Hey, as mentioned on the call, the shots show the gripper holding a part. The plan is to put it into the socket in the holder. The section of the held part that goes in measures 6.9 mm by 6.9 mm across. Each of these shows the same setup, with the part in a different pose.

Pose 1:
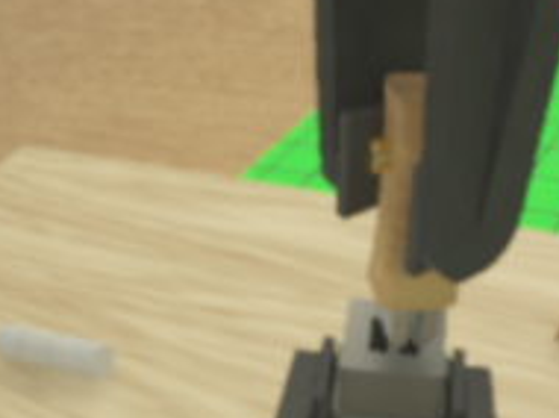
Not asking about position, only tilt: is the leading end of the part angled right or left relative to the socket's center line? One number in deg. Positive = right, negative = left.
-1.0

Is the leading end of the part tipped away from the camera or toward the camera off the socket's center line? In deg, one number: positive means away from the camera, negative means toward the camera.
-7.9

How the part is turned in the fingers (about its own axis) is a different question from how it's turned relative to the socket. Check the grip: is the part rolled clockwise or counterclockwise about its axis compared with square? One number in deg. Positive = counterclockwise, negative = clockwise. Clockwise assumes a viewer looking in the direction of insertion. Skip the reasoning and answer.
-26.3

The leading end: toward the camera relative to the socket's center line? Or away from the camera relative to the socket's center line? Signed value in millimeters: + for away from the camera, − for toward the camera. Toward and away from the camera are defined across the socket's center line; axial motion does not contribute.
-2

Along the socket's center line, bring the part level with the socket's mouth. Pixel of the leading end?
[404, 345]

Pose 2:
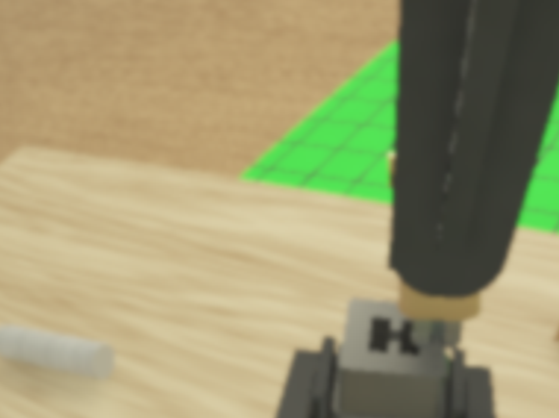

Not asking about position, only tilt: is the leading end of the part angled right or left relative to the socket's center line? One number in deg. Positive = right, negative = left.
+2.5

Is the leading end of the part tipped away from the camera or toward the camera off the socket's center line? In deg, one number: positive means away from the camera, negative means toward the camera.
0.0

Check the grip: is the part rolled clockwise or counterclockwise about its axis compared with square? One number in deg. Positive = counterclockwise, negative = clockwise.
0.0

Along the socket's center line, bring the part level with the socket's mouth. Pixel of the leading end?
[435, 339]

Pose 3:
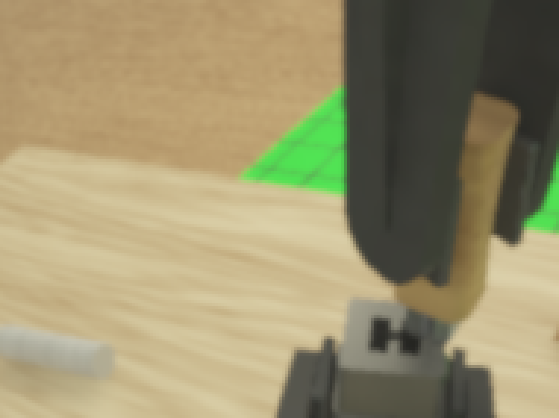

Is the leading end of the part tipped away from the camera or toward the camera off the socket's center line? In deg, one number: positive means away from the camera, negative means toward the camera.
+2.2

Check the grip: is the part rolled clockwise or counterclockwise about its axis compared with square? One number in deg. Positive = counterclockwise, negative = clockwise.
+22.6

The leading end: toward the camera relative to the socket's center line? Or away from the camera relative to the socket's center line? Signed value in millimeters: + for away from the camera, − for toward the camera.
+2

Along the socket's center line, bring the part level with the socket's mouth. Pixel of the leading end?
[434, 332]

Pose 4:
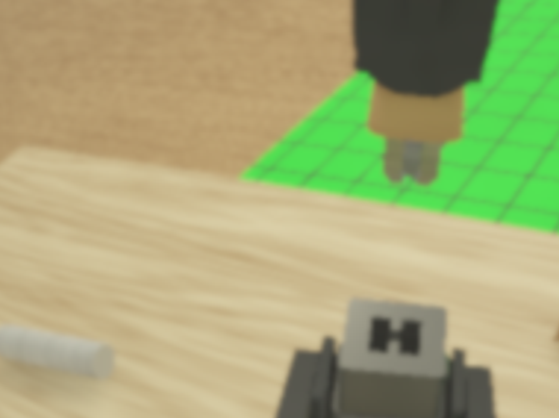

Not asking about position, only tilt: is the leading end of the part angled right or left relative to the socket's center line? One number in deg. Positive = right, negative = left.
0.0

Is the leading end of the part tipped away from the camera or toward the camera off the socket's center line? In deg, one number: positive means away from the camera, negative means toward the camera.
0.0

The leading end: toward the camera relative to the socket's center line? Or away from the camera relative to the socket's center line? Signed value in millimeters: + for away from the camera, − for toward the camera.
0

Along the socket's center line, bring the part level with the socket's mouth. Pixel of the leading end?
[395, 335]

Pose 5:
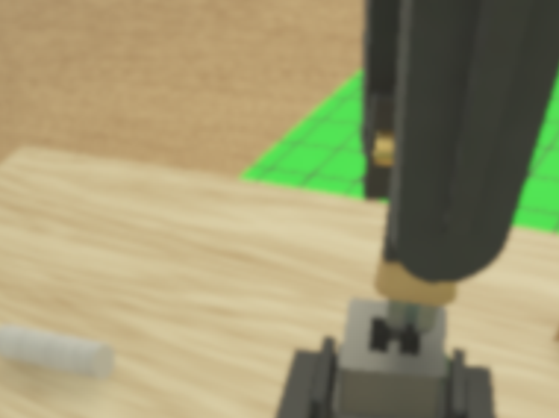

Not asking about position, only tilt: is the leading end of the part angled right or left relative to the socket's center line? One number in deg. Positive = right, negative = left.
-2.1

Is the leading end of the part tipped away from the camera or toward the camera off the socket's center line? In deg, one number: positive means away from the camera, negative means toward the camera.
-0.4

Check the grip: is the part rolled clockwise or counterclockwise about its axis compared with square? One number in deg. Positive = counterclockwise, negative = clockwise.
-18.2

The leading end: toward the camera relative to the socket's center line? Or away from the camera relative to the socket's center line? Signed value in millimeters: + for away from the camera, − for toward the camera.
+1

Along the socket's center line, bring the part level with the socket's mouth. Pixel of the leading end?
[408, 332]

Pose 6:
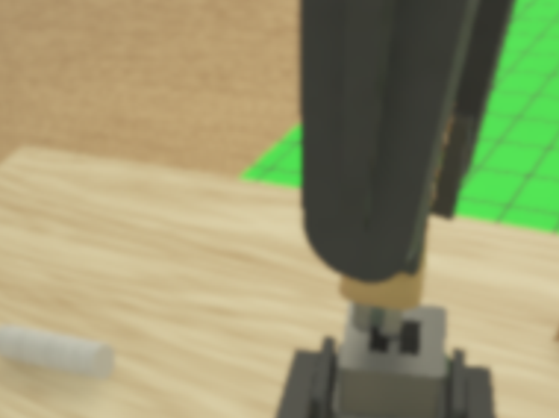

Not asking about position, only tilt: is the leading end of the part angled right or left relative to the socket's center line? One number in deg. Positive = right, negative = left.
-2.0

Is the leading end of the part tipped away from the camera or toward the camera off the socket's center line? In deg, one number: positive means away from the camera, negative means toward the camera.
+0.6

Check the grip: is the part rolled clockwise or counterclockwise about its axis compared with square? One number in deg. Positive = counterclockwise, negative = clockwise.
+16.6

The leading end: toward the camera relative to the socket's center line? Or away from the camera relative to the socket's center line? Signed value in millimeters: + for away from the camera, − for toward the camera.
0

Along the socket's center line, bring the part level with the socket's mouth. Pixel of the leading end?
[376, 332]

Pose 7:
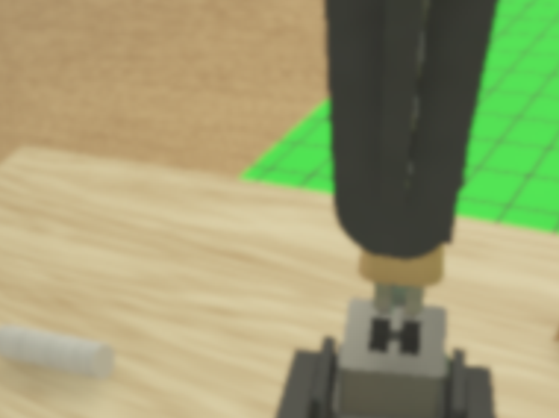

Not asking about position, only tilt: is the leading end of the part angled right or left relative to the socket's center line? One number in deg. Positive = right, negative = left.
+0.4

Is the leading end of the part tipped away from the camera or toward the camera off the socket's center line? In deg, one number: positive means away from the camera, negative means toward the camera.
+0.1

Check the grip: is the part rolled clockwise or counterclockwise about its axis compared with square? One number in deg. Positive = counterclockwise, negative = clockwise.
+6.2

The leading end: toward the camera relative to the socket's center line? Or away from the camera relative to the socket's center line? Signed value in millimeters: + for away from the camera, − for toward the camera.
0

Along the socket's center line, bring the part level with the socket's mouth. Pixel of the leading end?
[395, 335]

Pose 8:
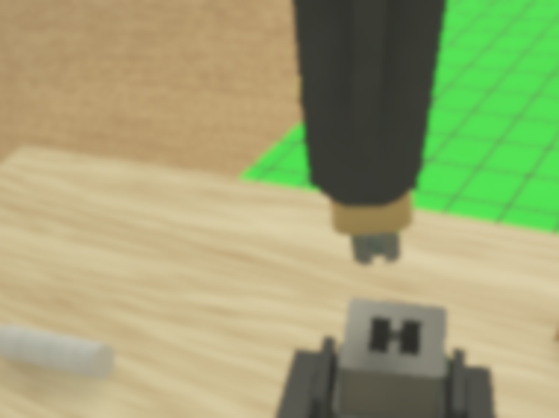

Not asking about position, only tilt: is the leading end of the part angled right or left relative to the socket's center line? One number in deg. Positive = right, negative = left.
+9.0

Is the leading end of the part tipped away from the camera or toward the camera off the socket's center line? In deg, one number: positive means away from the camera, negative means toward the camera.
+2.5

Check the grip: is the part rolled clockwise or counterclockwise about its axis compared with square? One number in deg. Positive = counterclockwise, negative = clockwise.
-0.2

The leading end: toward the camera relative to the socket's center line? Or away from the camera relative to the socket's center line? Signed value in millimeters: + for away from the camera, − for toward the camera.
+8

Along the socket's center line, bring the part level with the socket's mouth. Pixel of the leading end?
[375, 297]
